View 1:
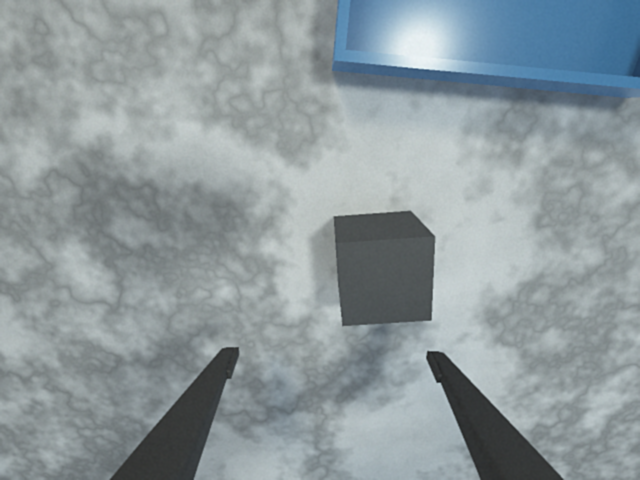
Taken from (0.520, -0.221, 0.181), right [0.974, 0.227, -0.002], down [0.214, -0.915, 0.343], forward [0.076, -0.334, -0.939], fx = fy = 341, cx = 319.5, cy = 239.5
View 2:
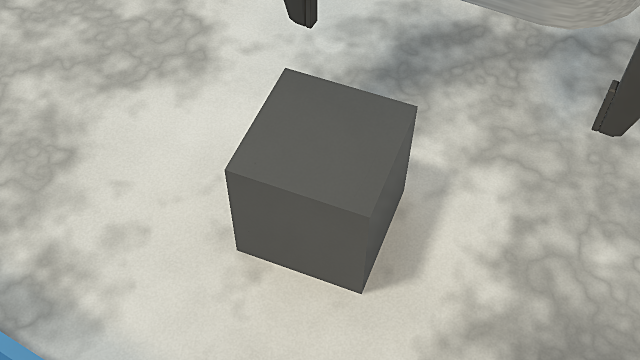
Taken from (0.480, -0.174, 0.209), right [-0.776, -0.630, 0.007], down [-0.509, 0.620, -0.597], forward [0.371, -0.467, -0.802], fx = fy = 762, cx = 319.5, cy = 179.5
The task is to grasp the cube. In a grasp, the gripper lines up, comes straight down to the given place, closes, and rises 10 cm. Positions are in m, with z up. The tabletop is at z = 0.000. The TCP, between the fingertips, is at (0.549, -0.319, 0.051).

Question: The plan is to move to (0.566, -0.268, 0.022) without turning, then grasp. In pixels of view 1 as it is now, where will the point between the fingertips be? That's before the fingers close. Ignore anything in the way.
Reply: (388, 237)

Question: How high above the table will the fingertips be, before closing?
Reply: 0.022 m

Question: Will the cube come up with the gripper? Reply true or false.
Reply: true
